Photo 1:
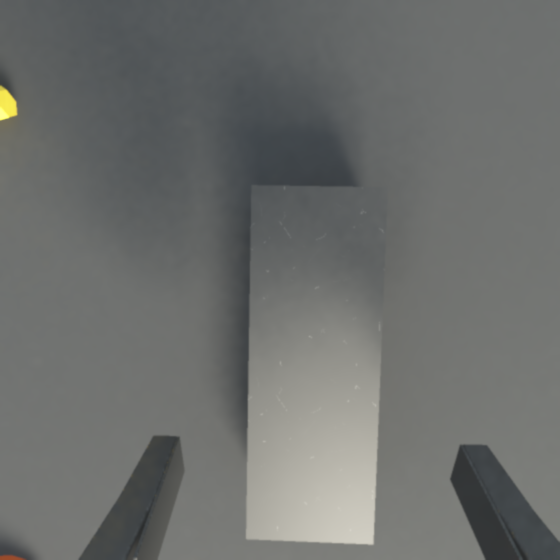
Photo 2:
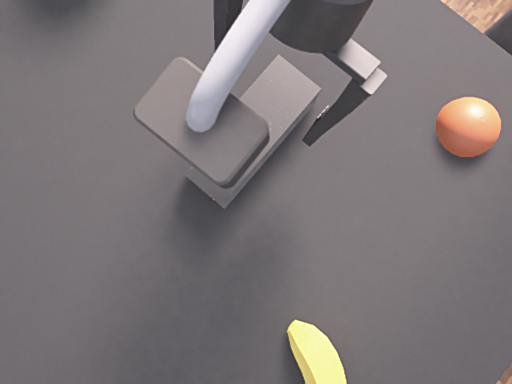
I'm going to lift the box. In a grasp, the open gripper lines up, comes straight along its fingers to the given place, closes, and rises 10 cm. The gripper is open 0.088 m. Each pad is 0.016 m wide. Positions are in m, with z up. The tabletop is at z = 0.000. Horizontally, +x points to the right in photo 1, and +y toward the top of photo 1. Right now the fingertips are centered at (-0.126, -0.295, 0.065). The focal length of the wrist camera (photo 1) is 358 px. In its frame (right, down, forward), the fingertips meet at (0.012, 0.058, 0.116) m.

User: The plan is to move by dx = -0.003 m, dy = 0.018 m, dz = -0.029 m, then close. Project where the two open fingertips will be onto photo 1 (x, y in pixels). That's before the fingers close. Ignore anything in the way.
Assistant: (196, 370) and (416, 376)

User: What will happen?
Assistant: It's held firmly, and lifts cleanly.

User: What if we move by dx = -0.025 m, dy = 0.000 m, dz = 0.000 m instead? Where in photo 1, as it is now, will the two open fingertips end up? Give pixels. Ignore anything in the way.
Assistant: (108, 452) and (377, 460)

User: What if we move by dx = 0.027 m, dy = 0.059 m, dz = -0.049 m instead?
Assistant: (271, 269) and (469, 272)
